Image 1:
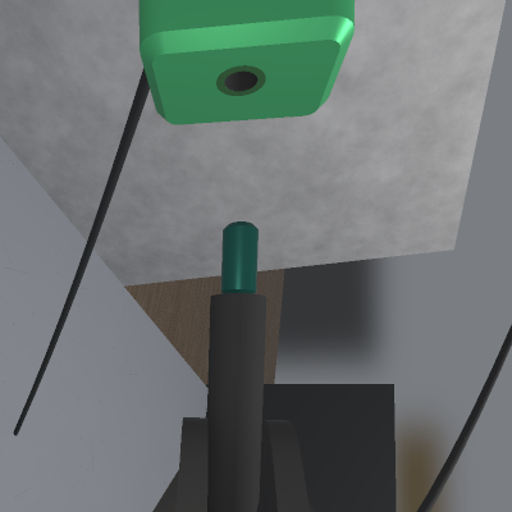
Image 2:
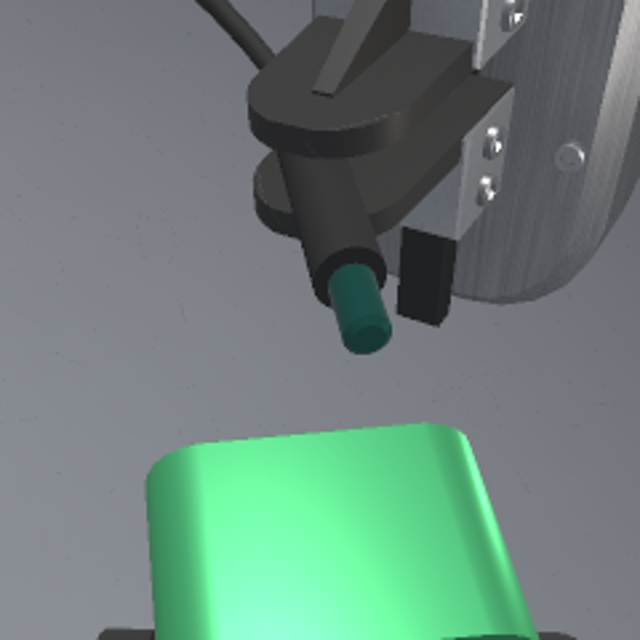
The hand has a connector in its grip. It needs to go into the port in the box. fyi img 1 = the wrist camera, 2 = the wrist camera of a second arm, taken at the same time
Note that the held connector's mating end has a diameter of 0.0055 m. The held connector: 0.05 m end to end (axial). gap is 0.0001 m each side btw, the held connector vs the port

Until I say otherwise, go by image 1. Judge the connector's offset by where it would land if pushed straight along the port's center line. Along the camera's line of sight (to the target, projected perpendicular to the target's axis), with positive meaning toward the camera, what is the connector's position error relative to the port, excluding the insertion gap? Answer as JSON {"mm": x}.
{"mm": 9.7}
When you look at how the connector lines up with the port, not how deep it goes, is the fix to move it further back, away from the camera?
Yes
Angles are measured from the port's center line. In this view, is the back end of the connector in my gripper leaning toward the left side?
Yes
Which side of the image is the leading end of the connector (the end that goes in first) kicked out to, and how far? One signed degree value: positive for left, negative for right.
-2°
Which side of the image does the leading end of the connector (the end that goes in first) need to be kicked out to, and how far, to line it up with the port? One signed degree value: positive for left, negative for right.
2°
